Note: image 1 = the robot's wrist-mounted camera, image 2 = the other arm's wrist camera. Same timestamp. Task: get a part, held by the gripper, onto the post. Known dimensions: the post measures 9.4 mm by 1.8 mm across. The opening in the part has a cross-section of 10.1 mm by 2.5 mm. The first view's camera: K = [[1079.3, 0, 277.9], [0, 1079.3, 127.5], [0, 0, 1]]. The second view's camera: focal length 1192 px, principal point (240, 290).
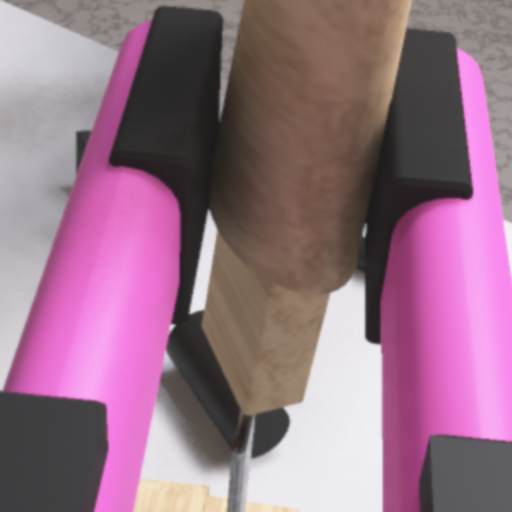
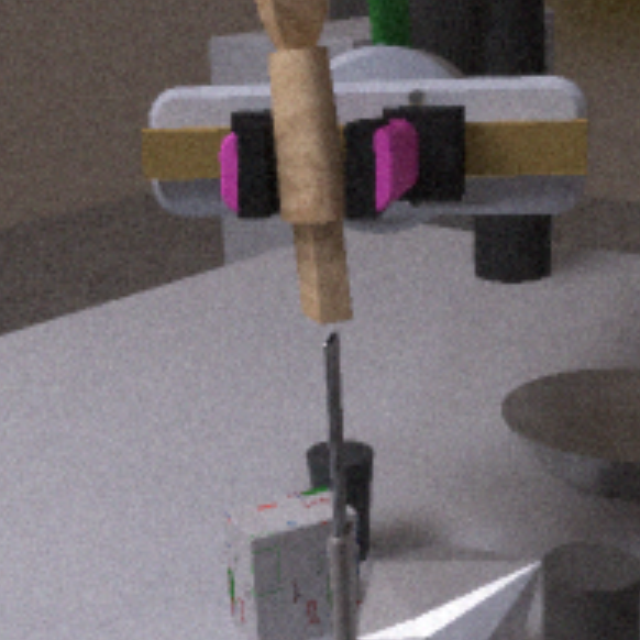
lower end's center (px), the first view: (250, 363)
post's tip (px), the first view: (244, 423)
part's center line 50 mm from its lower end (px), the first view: (319, 26)
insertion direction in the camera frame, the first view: [-0.08, 0.86, 0.51]
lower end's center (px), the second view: (327, 316)
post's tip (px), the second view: (331, 336)
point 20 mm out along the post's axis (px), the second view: (327, 257)
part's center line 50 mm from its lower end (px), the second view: (303, 107)
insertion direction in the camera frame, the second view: [0.07, 0.96, 0.27]
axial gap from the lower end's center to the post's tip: 6.4 mm
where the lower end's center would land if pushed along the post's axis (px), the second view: (328, 342)
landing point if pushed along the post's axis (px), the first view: (247, 399)
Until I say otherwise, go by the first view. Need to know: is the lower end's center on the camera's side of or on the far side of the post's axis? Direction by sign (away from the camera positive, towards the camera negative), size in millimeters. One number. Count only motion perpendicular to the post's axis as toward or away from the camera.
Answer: +4.1
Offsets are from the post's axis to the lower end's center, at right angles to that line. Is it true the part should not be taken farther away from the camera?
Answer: Yes
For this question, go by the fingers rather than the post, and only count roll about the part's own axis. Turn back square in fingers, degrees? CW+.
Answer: +27°
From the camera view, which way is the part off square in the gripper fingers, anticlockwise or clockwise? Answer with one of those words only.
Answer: anticlockwise
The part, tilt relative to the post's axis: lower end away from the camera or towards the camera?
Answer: away
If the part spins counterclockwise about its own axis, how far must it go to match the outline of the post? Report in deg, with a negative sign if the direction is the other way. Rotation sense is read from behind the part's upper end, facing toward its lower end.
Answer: -32
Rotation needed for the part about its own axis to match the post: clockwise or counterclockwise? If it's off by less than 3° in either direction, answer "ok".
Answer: clockwise
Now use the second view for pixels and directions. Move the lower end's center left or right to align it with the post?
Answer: right
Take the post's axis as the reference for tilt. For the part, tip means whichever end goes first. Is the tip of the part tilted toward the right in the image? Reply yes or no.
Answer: yes
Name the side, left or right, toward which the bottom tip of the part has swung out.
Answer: right
